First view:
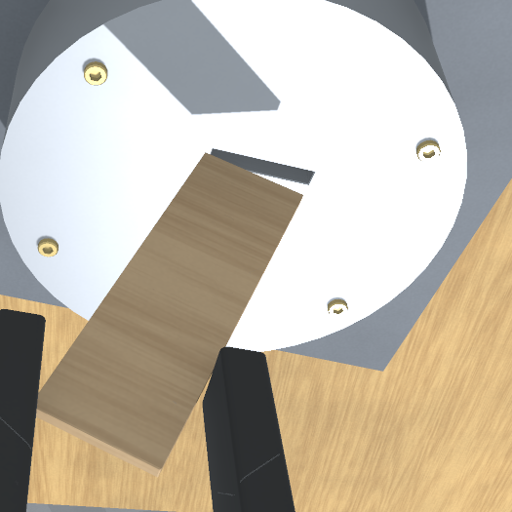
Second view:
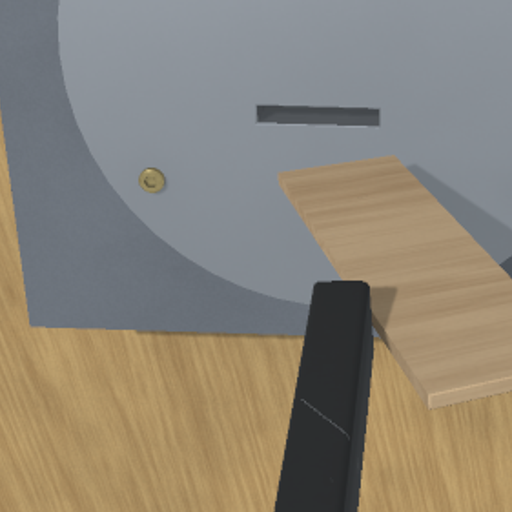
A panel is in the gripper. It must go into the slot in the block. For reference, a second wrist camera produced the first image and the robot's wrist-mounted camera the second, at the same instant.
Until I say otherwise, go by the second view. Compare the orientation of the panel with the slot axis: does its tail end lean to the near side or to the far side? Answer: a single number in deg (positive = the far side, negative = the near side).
-7
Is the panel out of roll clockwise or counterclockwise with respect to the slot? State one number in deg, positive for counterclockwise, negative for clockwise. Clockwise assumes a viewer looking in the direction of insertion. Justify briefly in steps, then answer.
Across its tip, its midline runs from (277, 178) to (393, 160)
Matched to the slot, that would run from (277, 175) to (393, 162)
So it's rolled about 2° counterclockwise
Answer: 2
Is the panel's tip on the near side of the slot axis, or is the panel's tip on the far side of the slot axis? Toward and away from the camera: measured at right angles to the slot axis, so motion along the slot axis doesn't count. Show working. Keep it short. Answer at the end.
The second view: tip at (336, 169), slot at (318, 116)
The first view: tip at (252, 177), slot at (261, 167)
Let g be the gap along the axis, d the offset away from the second view's camera, and s the offset to the right in the second view
s ≈ 6.0 mm
In the second view it looks 7.7 mm out along the axis: 0.35 g + 0.94 d - 0.04 s = 7.7
In the first view it looks 1.8 mm out along the axis: 0.61 g - 0.59 d - 0.52 s = 1.8
Solving: g = 11.9 mm, d = 4.0 mm
Answer: far side
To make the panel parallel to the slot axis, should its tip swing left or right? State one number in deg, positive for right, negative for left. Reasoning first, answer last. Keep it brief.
Tip at (336, 169)
50 mm back along its center line: (434, 289)
If it were straight, that would be at (300, 301)
The difference has a component of 124.6 px right
At about 7.05 px/mm, that's 124.6 / 7.05 = 17.7 mm
Its tail end leans asin(17.7 / 50) = 21° that way, so its tip points left
Answer: 21
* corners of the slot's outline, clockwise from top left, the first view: (213, 149), (314, 172), (308, 184), (208, 161)
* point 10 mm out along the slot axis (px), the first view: (264, 196)
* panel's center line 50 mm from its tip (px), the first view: (161, 328)
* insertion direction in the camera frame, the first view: [0.04, -0.69, 0.72]
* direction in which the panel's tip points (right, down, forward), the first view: [0.40, -0.58, 0.71]
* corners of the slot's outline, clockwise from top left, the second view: (256, 105), (379, 109), (379, 126), (257, 123)
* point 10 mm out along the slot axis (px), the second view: (311, 134)
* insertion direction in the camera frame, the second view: [0.01, -0.41, 0.91]
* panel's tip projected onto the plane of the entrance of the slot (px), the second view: (343, 145)
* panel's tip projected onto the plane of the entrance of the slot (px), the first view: (249, 141)
